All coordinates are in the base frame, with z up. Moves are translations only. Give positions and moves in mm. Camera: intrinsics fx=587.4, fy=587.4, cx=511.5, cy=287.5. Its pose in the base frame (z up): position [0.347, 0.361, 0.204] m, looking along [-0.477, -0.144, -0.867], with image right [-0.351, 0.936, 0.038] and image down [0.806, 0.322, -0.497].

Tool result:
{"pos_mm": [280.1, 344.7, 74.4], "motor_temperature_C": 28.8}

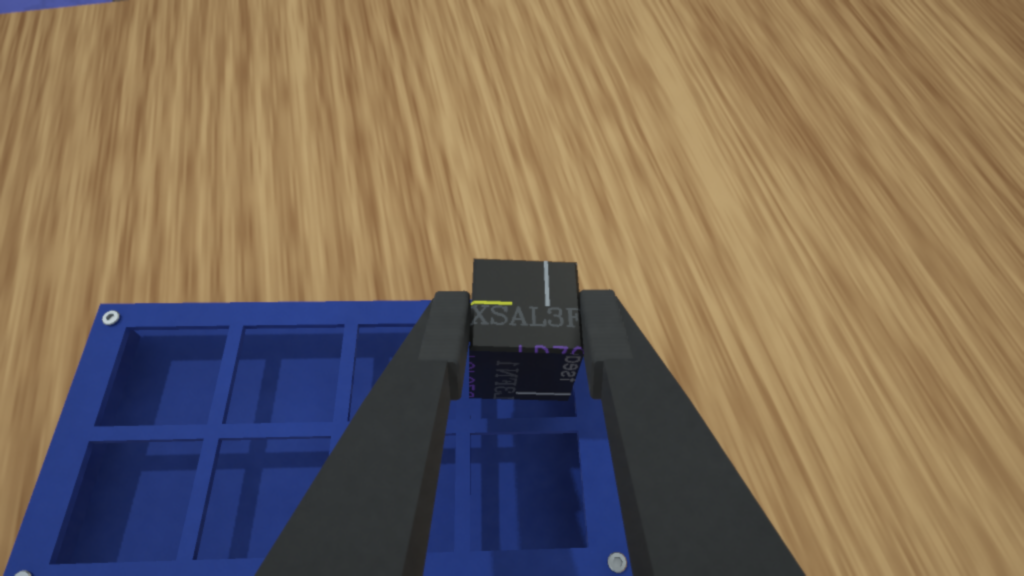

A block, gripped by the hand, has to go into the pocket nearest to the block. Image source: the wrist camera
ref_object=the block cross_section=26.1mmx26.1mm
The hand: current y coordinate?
344.7
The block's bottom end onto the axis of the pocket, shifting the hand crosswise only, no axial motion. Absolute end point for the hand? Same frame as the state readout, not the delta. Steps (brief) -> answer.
Now at [280.1, 344.7, 74.4]
Move by [-0.6, 1.3, 0.0]
x: 280.1 - 0.6 = 279.5
y: 344.7 + 1.3 = 346.0
z: 74.4 + 0.0 = 74.4
=> [279.5, 346.0, 74.4]
